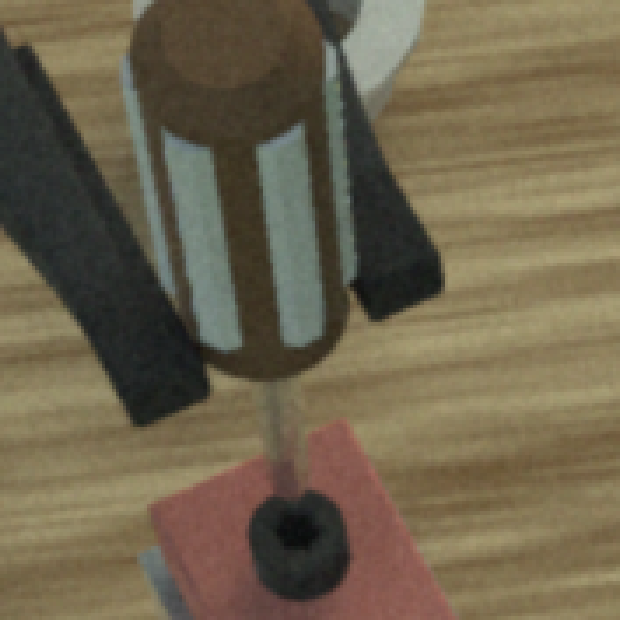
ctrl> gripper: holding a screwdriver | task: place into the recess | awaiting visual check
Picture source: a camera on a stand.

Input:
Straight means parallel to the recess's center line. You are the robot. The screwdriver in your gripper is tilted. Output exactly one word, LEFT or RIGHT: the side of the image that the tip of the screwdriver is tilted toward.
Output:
LEFT
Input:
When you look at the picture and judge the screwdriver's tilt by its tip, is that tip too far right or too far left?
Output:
The tip is too far left.
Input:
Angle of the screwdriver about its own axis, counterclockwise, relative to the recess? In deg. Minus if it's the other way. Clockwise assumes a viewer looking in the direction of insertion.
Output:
0
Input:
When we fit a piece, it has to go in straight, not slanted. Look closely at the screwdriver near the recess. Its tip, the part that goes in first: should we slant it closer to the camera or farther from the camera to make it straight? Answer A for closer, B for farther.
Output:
A
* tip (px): x=289, y=482
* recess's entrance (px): x=296, y=530
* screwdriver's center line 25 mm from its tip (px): x=274, y=374
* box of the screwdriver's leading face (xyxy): [268, 463, 311, 500]
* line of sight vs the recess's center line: 28°
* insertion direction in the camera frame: [-0.01, 0.39, 0.92]
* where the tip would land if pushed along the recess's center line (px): x=300, y=531
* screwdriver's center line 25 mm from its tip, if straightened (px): x=263, y=365
